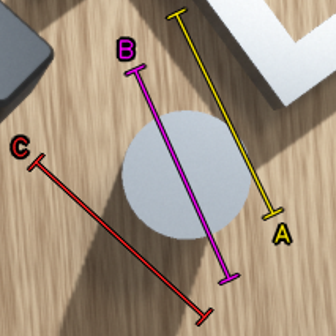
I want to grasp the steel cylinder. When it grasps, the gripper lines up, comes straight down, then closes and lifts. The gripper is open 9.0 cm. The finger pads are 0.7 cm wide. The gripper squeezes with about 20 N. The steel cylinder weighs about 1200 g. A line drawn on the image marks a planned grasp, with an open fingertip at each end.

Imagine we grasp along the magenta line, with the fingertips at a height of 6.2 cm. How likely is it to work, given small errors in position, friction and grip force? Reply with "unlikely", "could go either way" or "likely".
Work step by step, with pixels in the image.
Open fingertips: (135, 70) and (229, 279)
Way in: clear.
The fingers overlap it by 2.7 cm from their tips.
Width at the pads: 4.7 cm
Once gripped, the pads press on it head-on.
Weight: about 1200 g
Center of mass: (179, 173), 0.0 cm horizontally from the middle of where it's gripped
The pads can hold that.
Answer: likely
